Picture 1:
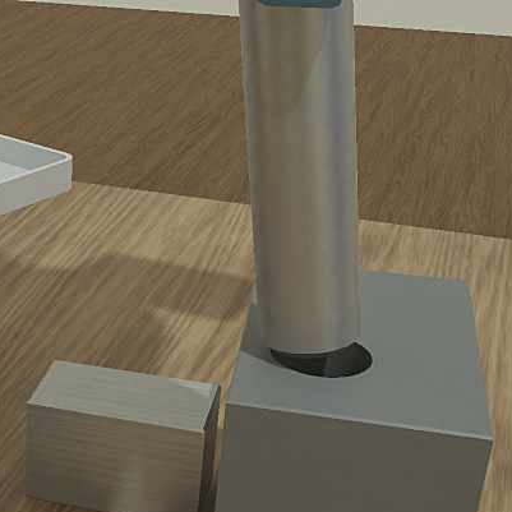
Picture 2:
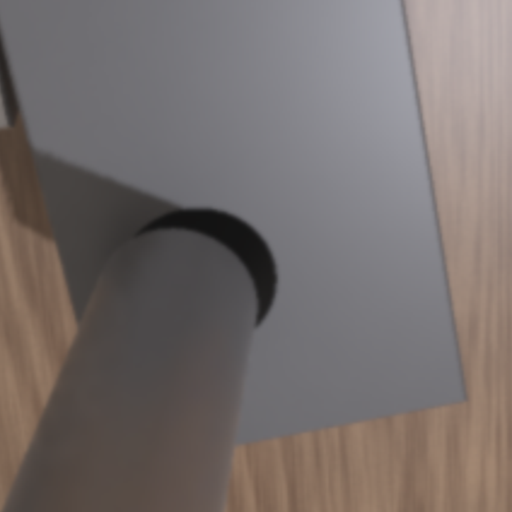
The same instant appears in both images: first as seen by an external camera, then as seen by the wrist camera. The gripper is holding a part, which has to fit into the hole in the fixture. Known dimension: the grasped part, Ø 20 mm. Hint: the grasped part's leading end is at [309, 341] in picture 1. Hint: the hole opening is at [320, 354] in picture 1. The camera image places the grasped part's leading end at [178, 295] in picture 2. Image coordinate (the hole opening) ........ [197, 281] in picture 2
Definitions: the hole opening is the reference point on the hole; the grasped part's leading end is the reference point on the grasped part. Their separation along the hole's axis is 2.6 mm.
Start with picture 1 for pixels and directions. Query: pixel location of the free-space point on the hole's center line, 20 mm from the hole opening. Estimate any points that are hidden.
[333, 264]

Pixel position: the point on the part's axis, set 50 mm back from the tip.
[299, 100]

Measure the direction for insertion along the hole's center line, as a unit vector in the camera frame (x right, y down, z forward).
[0.01, 0.89, 0.45]

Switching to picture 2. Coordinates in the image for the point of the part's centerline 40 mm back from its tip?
[125, 479]

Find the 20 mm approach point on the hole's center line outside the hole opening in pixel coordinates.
[203, 355]

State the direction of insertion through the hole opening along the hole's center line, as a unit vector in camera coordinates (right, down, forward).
[-0.01, -0.34, 0.94]

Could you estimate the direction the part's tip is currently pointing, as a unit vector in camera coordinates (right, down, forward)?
[0.14, -0.36, 0.92]

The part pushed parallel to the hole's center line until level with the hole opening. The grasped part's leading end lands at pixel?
[177, 286]

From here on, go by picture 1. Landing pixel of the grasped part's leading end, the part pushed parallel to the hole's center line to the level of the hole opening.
[308, 352]

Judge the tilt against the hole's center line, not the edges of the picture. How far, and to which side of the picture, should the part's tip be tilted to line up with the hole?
8.8° to the left

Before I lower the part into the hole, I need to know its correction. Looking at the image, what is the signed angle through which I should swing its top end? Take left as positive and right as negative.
-8.8°

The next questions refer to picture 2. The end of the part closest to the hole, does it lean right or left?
It leans right.

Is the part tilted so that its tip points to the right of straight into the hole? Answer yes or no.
yes
